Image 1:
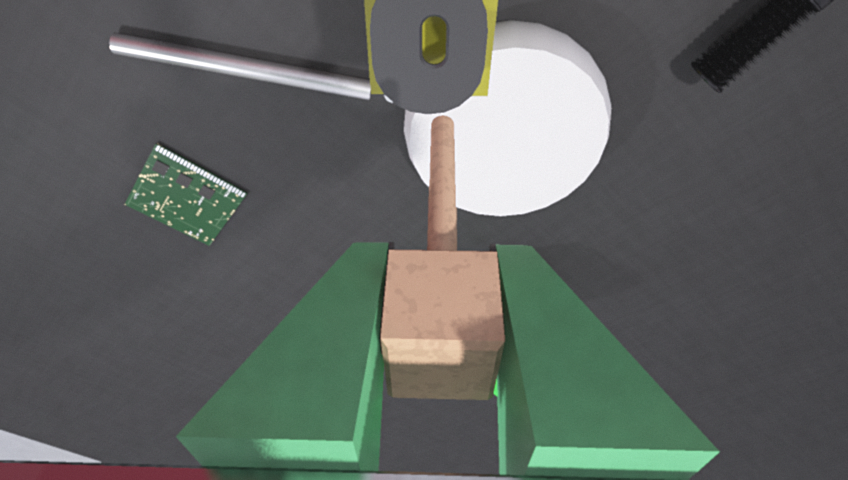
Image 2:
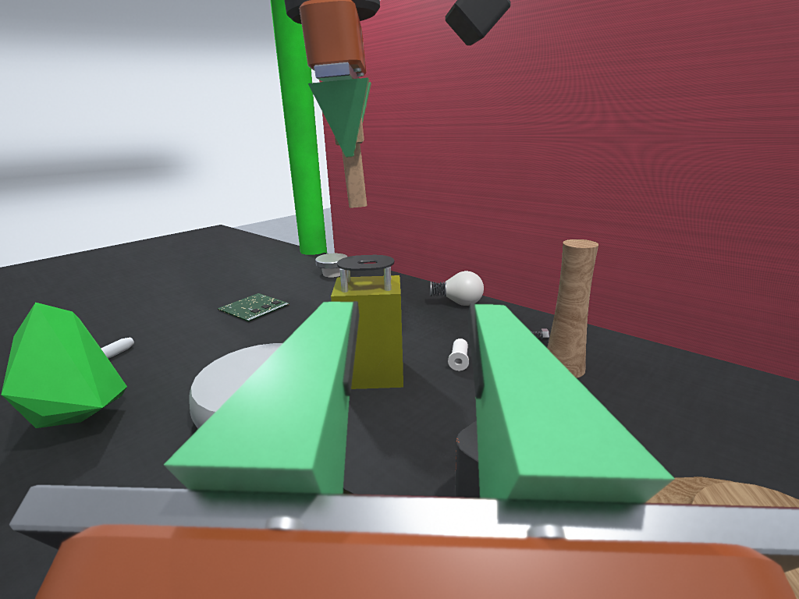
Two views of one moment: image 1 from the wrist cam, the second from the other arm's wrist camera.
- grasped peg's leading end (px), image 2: (358, 206)
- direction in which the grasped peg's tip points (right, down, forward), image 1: [0.03, -0.74, 0.67]
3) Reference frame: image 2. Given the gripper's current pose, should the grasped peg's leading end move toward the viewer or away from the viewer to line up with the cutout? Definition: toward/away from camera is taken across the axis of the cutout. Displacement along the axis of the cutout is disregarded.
away
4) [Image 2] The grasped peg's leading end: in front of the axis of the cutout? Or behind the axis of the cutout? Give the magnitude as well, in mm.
in front, 2.7 mm
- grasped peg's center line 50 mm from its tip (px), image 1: (441, 320)
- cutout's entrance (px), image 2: (367, 261)
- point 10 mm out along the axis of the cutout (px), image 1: (433, 58)
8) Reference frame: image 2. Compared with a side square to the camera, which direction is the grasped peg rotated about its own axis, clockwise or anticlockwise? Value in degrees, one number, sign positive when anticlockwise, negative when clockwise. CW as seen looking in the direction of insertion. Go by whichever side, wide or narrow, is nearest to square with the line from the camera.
-5
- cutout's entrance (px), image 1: (434, 42)
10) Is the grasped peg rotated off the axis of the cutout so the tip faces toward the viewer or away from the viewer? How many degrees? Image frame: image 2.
0°
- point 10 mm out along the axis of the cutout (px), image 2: (367, 248)
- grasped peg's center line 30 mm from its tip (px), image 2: (352, 161)
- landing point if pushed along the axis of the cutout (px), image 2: (361, 263)
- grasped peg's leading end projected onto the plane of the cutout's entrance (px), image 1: (444, 57)
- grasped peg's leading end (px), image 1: (442, 138)
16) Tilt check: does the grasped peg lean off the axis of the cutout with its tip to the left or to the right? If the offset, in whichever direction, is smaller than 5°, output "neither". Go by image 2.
neither
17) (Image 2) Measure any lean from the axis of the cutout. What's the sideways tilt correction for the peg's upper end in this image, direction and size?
Right, 3°
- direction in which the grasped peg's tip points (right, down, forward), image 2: [0.09, 0.91, 0.40]
